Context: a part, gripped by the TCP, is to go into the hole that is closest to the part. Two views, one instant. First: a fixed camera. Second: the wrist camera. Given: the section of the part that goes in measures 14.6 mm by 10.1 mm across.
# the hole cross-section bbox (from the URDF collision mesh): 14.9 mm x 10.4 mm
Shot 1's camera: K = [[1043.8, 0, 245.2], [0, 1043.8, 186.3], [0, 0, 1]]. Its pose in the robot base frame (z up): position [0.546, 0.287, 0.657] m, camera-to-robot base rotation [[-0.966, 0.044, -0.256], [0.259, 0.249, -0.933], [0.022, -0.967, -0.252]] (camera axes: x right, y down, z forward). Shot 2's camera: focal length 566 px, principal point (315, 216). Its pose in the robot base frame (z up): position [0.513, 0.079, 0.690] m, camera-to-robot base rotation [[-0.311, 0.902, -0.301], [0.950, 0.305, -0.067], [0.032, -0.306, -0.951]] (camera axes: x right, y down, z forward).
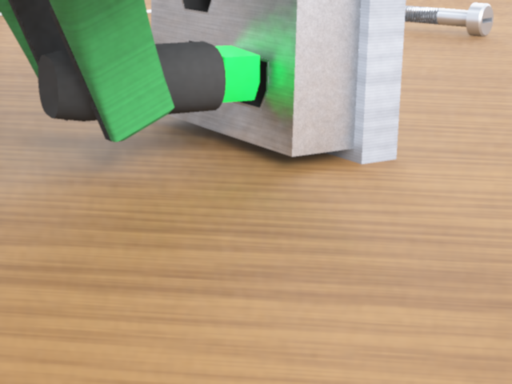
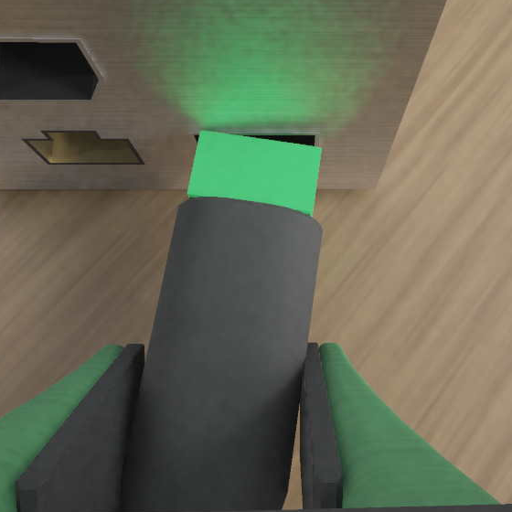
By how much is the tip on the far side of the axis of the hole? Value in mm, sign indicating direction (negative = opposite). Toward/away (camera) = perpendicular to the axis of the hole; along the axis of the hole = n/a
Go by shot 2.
-2.0
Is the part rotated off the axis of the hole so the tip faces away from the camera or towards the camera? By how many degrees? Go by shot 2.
2 deg towards
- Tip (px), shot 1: (245, 73)
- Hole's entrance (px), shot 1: (247, 81)
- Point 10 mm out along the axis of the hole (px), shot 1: (209, 84)
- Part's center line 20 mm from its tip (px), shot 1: (160, 78)
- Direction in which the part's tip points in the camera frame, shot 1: [0.90, -0.11, 0.42]
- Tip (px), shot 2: (262, 154)
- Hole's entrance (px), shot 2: (257, 152)
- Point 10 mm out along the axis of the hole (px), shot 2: (256, 224)
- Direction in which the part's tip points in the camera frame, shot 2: [0.13, -0.95, 0.29]
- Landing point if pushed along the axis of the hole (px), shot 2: (263, 145)
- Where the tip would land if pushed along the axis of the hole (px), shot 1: (249, 72)
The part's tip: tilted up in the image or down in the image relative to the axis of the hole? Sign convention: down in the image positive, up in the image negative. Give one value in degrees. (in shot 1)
0
